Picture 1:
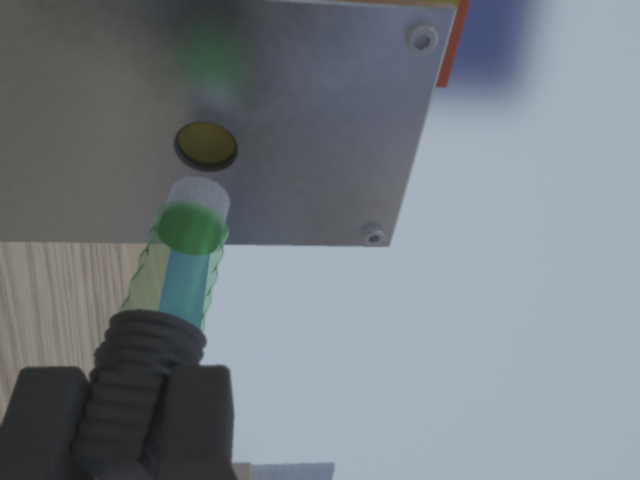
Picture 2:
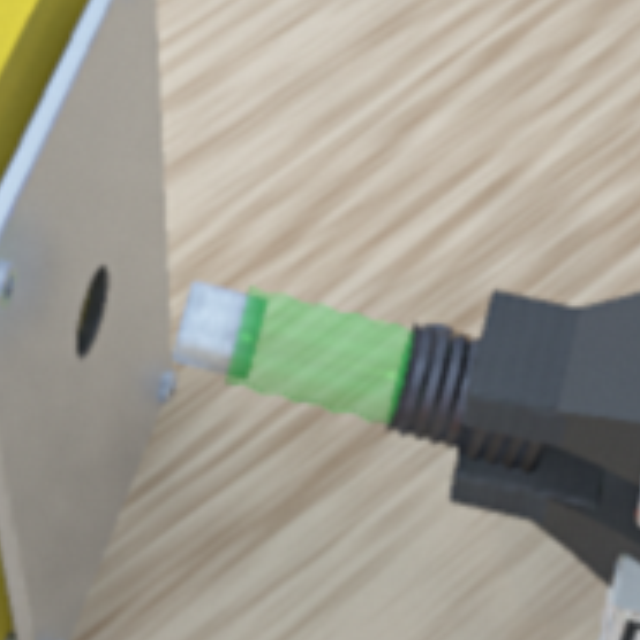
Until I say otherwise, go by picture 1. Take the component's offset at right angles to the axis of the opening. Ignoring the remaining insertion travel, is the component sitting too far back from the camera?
Yes.
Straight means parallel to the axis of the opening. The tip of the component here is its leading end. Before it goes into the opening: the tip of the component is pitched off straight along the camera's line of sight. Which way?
Toward the lens
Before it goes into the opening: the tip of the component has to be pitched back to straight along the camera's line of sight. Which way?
Away from the lens
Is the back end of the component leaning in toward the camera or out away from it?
away
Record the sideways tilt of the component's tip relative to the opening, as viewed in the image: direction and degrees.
Right, 7°
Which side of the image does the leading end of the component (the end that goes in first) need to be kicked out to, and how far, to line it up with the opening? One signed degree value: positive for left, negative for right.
7°
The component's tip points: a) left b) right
b
